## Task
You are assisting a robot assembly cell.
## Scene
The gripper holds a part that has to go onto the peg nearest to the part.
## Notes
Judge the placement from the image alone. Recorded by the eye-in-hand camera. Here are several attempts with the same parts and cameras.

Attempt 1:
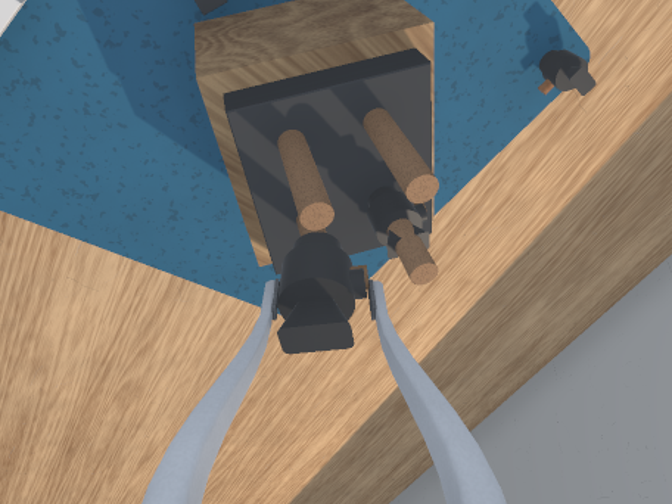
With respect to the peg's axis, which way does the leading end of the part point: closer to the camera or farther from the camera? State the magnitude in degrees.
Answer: farther, 4°

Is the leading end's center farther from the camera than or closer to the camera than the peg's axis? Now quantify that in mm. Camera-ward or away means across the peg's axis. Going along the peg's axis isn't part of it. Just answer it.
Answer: farther, 1.0 mm
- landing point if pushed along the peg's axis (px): [308, 221]

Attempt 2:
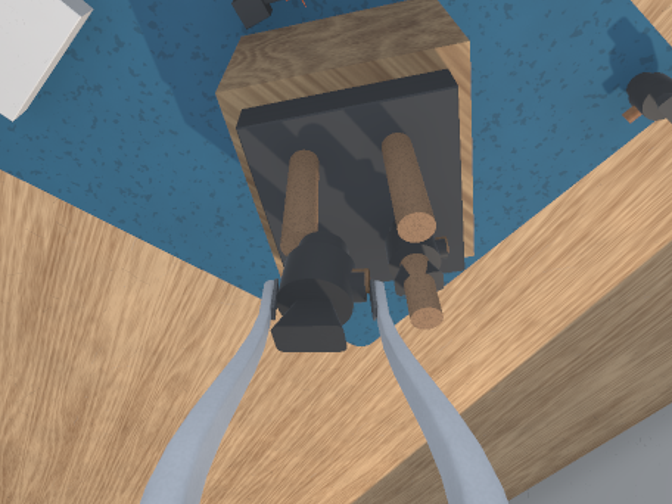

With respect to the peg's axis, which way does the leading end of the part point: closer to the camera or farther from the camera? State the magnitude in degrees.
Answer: closer, 2°

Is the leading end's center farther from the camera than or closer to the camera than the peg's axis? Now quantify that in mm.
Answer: closer, 1.0 mm
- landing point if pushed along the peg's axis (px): [323, 245]

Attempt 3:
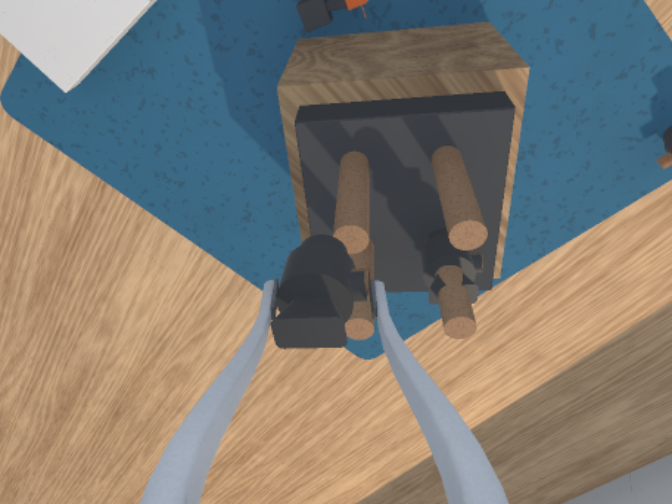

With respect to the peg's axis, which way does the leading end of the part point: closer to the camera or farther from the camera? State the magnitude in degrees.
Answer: farther, 3°

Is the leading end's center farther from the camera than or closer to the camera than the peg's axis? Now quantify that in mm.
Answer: farther, 0.7 mm
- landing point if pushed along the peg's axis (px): [325, 239]

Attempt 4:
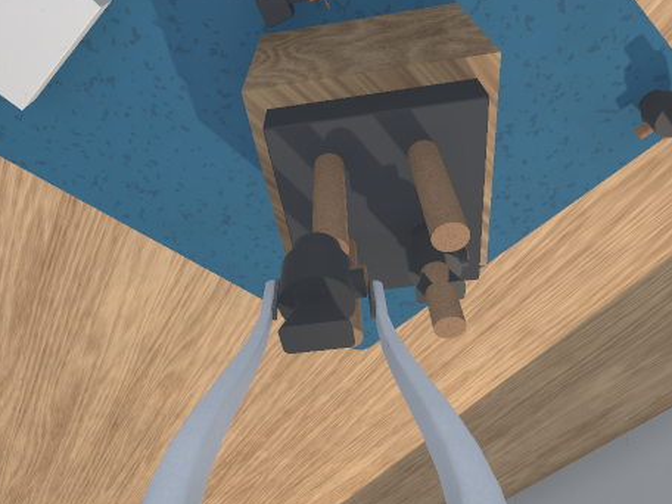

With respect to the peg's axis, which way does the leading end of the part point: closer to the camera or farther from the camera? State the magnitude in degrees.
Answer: farther, 1°

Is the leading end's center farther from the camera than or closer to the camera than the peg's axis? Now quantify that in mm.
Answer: closer, 0.2 mm
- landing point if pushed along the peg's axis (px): [316, 250]

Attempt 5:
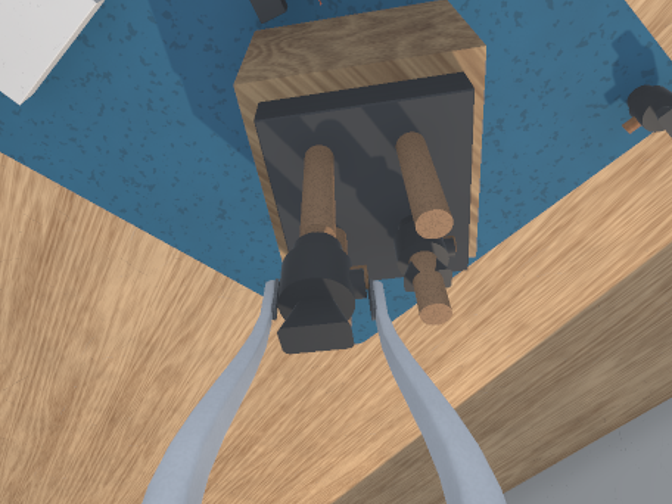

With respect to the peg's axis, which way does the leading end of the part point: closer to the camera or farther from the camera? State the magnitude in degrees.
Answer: 0°

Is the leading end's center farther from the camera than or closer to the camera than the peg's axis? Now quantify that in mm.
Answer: 0.0 mm
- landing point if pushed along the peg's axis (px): [317, 238]

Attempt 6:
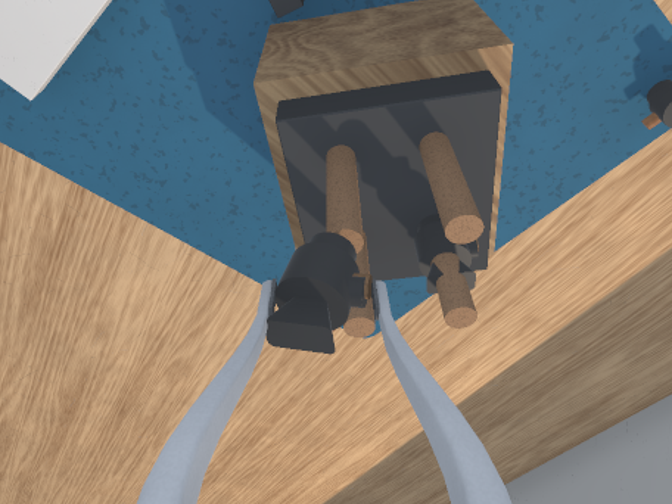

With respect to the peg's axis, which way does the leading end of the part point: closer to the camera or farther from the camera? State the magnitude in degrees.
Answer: farther, 1°

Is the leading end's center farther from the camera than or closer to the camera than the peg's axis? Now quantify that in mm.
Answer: closer, 0.5 mm
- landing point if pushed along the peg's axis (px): [331, 242]

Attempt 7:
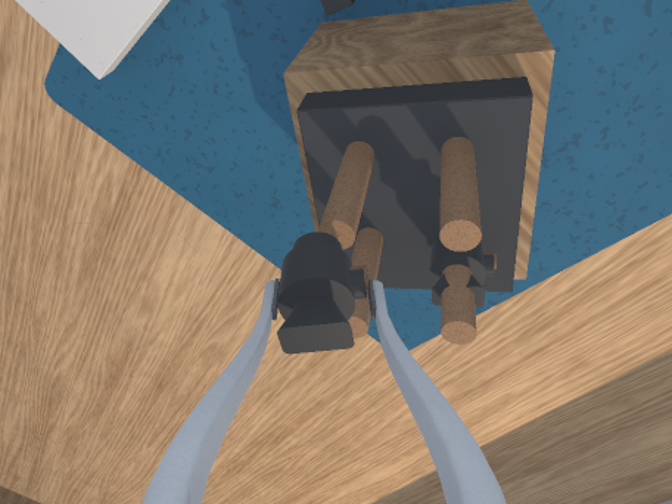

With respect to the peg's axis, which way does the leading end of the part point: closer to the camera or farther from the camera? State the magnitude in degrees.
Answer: farther, 3°

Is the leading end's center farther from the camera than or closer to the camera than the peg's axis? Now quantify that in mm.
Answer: farther, 6.0 mm
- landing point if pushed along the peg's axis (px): [320, 242]

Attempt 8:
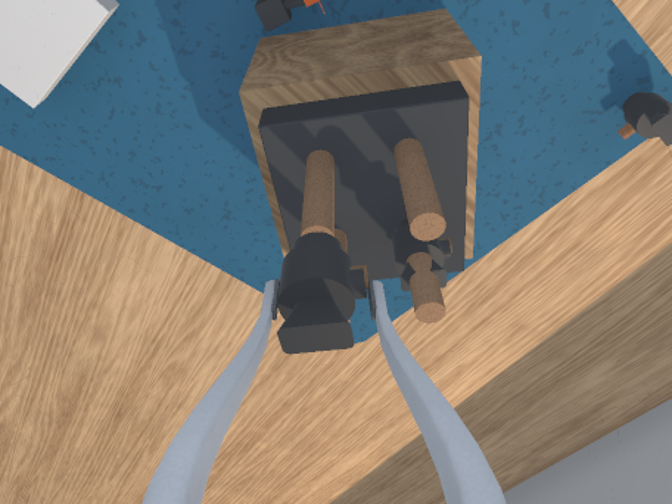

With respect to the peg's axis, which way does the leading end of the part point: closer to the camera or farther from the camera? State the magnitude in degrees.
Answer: 0°

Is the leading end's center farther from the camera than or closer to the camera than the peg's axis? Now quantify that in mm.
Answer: closer, 6.9 mm
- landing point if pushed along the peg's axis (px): [318, 226]
